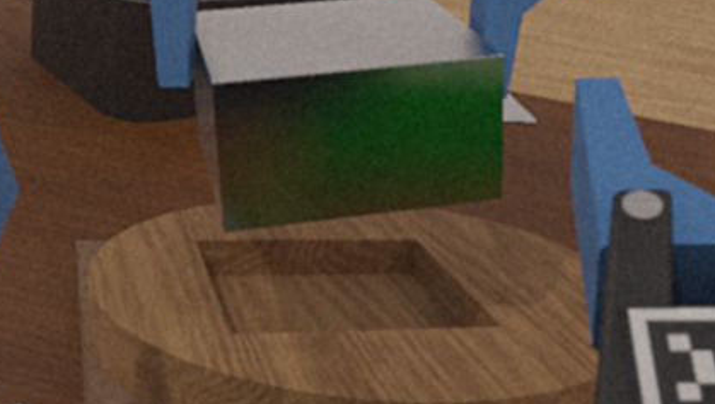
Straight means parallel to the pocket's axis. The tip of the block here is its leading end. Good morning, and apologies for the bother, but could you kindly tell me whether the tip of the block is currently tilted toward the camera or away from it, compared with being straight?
Away
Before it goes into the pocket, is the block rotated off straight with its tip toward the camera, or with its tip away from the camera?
It's rotated with its tip away from the camera.
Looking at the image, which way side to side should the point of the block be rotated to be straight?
Left
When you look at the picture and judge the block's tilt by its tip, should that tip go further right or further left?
The tip should go further left.
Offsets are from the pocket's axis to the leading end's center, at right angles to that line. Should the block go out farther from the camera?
Yes
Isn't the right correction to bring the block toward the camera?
No
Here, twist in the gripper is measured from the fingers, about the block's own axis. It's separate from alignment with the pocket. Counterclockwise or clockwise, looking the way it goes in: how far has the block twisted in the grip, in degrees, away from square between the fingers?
counterclockwise, 9 degrees
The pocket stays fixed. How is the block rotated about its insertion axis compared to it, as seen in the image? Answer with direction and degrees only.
clockwise 3 degrees
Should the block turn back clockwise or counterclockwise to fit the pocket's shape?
counterclockwise
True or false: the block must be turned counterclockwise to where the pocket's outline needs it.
True
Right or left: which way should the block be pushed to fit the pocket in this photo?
It should be pushed to the right.
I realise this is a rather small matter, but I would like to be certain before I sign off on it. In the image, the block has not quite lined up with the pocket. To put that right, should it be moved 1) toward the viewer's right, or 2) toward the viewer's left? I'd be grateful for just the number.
1
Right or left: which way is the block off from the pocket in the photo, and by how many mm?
Left, 2.0 mm
